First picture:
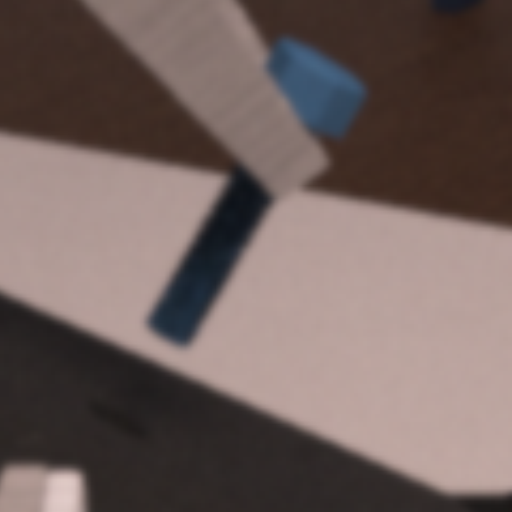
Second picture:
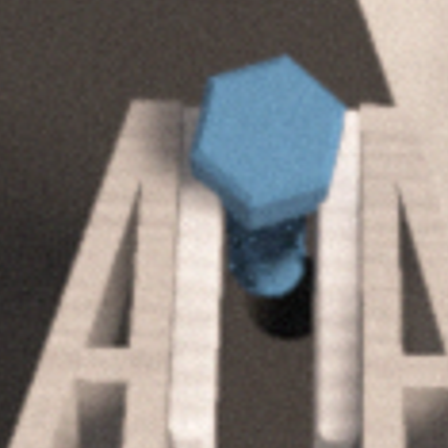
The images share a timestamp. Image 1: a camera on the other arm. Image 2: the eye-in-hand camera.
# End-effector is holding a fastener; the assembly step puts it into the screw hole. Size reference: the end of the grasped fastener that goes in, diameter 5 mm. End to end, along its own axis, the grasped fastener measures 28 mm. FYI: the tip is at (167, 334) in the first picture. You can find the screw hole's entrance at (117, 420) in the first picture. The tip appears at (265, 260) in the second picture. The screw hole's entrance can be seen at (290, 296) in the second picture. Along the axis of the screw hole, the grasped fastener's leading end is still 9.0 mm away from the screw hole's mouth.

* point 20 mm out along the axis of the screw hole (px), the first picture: (224, 229)
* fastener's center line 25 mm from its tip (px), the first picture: (306, 94)
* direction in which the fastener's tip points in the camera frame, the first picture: [-0.51, 0.80, 0.31]
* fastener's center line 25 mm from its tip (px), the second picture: (267, 145)
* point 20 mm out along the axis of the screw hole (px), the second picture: (264, 218)
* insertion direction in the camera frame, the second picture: [0.07, 0.27, 0.96]
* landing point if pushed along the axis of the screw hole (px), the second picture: (277, 293)
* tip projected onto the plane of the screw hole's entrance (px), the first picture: (120, 418)

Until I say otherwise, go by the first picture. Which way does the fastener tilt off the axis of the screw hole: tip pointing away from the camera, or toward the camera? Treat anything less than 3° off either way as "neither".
away

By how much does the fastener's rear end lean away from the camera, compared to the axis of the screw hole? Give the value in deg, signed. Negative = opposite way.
-5

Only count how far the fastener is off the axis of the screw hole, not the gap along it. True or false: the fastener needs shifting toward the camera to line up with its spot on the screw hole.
True

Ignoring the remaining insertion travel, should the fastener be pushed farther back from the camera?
No.

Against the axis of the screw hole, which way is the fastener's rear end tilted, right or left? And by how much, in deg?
right, 1°

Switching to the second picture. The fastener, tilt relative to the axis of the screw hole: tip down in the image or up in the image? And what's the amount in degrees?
0°

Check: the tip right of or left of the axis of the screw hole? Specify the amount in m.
left, 0.0009 m
